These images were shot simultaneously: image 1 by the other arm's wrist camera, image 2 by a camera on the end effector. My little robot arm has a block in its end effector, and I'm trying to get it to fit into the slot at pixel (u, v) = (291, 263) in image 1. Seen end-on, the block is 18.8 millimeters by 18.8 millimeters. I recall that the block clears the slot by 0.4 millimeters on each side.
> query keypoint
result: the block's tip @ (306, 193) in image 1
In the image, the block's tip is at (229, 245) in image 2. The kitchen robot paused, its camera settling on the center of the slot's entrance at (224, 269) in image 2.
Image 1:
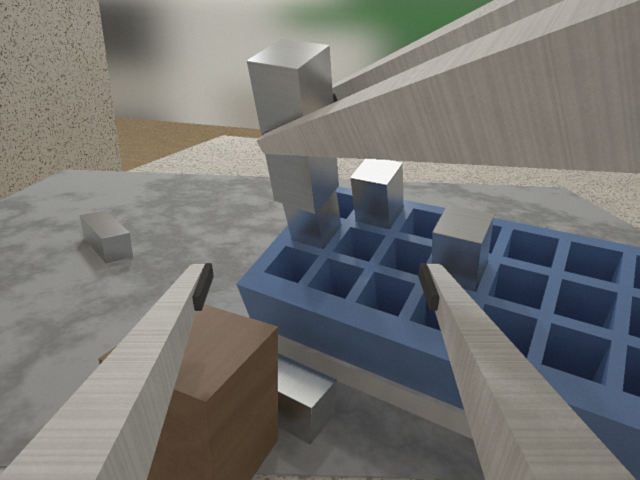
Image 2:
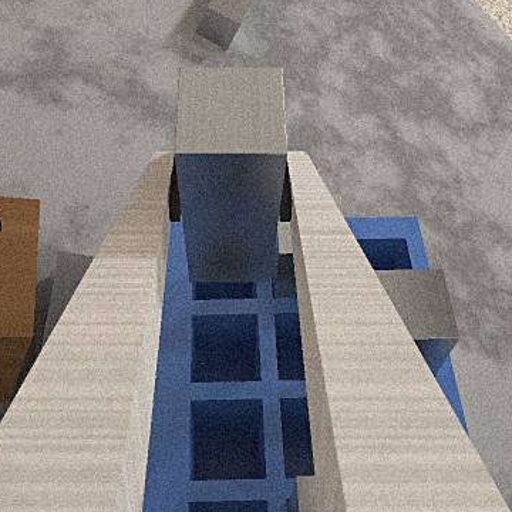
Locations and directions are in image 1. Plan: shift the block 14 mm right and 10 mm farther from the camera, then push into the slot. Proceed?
Not yet. That move goes the wrong way. Tilt the block's rear end 3° left and 3° farther from the camera, pivoting on its tip. Shift the block 14 mm left and 10 mm farther from the camera. Then guide it straight in.
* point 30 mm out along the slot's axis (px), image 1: (278, 215)
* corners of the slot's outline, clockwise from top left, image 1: (285, 245), (319, 255), (298, 283), (263, 272)
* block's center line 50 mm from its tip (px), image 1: (290, 70)
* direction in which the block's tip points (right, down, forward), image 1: [0.09, 0.72, 0.69]
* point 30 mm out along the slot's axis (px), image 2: (223, 218)
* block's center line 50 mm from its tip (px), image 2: (230, 126)
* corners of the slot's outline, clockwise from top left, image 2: (192, 242), (254, 241), (257, 298), (191, 300)
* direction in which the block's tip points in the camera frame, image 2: [0.00, 0.59, 0.81]
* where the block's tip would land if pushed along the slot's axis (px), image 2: (229, 321)
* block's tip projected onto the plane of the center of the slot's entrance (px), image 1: (322, 270)
